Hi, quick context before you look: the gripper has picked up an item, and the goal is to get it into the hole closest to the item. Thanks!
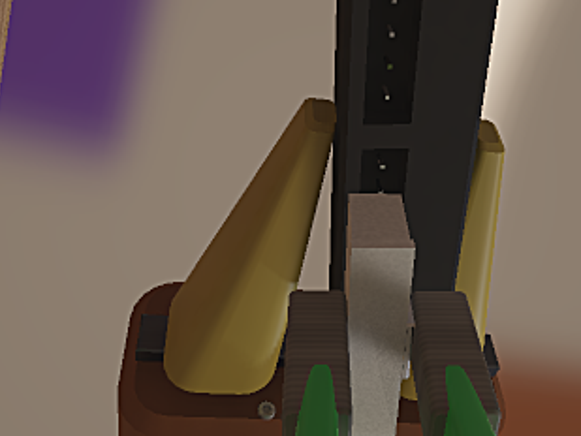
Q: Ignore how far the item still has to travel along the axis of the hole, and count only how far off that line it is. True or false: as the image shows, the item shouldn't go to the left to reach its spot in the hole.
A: True
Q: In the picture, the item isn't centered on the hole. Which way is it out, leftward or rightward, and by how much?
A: Leftward, 4.2 mm
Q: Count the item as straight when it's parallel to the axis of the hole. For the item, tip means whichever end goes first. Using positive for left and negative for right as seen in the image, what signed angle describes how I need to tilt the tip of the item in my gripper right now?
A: 4°
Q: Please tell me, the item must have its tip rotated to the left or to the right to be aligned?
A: To the left.
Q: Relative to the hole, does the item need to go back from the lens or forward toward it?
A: Back from the lens, 4.1 mm.
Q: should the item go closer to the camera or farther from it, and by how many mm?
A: farther from the camera, 4.1 mm
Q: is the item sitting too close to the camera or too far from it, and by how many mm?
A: too close to the camera, 4.1 mm
